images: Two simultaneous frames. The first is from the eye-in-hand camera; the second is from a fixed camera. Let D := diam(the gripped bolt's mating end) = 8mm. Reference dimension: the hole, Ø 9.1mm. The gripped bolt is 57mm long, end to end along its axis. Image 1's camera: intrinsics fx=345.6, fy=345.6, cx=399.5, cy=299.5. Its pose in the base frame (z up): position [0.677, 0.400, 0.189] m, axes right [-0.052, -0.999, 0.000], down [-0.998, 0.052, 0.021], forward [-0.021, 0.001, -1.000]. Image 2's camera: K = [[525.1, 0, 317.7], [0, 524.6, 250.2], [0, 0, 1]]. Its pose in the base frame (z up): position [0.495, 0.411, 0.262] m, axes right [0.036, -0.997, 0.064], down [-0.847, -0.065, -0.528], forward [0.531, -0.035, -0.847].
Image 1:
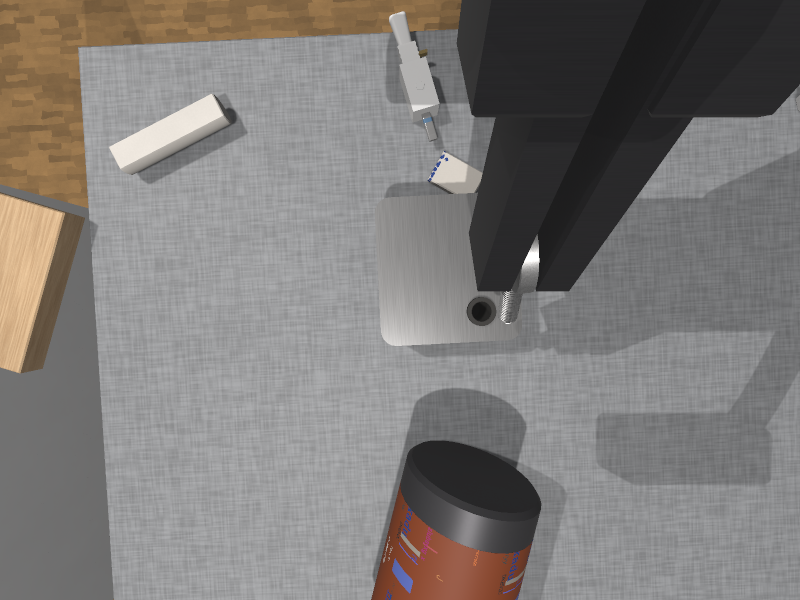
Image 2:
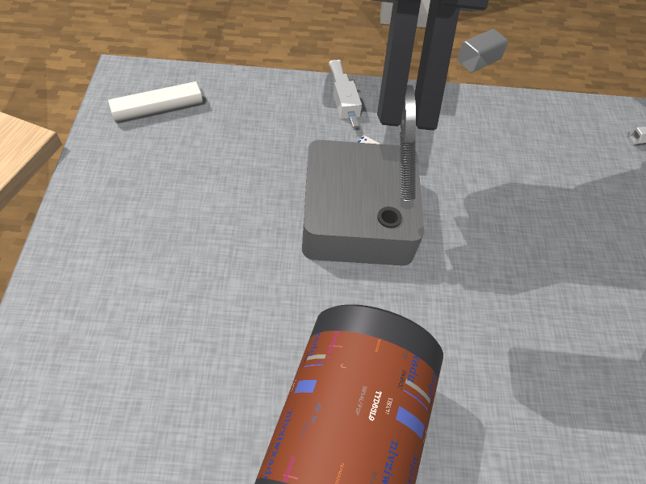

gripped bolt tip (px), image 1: (507, 315)
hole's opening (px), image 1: (481, 311)
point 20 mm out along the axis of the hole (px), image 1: (493, 314)
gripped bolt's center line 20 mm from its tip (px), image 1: (512, 290)
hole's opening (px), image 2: (389, 216)
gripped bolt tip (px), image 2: (408, 198)
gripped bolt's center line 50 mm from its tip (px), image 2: (407, 101)
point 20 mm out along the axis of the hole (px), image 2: (396, 194)
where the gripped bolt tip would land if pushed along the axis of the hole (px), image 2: (401, 218)
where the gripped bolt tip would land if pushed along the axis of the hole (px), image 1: (495, 313)
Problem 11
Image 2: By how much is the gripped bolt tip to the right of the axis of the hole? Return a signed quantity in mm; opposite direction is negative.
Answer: 6
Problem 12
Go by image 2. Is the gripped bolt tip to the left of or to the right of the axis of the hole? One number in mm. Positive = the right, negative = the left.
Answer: 6
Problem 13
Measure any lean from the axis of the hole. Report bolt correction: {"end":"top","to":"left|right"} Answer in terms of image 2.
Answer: {"end":"top","to":"right"}
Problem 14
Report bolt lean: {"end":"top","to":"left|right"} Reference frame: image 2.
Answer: {"end":"top","to":"left"}
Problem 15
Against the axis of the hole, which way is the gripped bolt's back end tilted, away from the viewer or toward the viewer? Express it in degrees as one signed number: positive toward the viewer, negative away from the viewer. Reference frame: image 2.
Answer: -29
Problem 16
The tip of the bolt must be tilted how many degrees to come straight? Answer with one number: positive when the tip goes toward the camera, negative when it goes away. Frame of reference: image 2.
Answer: -29°
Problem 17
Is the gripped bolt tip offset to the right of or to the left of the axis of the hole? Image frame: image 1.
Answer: right
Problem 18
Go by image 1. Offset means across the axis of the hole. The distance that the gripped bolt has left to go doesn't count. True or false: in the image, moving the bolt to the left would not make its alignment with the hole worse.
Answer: True
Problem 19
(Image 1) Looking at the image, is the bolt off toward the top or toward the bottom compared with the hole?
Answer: It's off toward the bottom of the image.
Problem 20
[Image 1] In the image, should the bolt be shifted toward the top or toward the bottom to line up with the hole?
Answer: Toward the top
